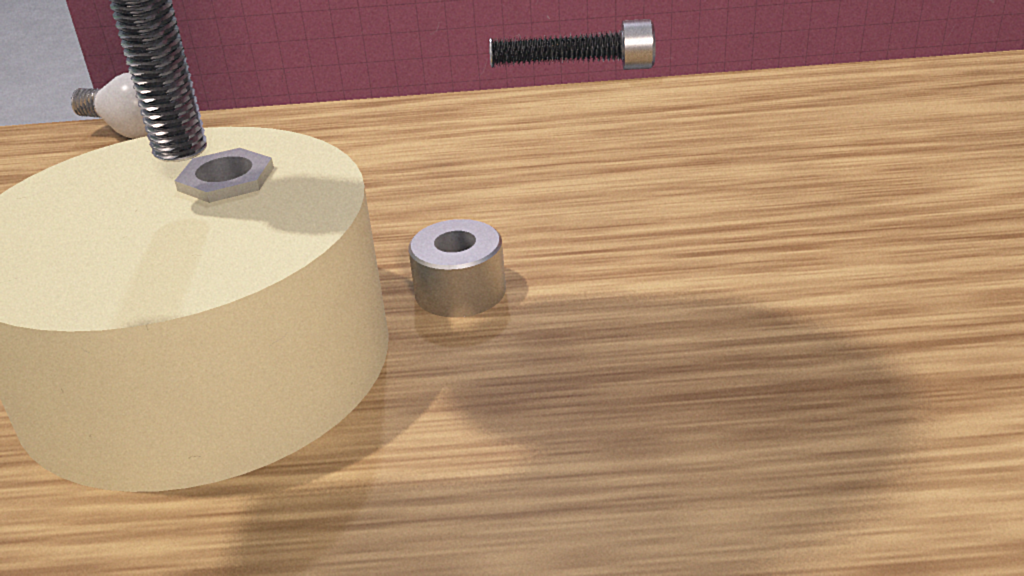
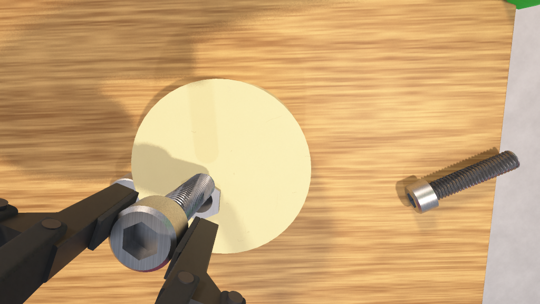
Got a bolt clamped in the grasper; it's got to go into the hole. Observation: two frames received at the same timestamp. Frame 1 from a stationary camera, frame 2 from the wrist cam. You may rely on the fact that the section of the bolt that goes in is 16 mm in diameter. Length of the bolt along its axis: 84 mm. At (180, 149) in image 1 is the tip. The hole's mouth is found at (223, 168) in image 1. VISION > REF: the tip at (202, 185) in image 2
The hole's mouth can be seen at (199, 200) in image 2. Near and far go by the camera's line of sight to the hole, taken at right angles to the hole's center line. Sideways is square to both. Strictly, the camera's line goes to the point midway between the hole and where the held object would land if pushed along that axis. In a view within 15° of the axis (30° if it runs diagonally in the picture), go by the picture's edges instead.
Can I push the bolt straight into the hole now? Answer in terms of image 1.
No. Swing the bolt's tail end 5 degrees further from the camera, pivoting on its tip. Shift the bolt 10.8 mm to the right and 12.1 mm further from the camera. Then push it straight in.
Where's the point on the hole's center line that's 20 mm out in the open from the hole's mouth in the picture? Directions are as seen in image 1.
(208, 109)
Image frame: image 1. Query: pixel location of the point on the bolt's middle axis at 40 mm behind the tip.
(145, 18)
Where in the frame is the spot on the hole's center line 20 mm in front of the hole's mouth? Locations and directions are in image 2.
(191, 212)
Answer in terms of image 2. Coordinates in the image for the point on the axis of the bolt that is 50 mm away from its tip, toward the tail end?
(173, 211)
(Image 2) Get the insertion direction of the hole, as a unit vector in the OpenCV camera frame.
[0.02, -0.20, 0.98]
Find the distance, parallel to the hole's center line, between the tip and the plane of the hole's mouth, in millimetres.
14.4 mm
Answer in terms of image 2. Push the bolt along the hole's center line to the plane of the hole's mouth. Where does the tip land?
(207, 178)
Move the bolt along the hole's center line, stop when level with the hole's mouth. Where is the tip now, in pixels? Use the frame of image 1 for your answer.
(192, 193)
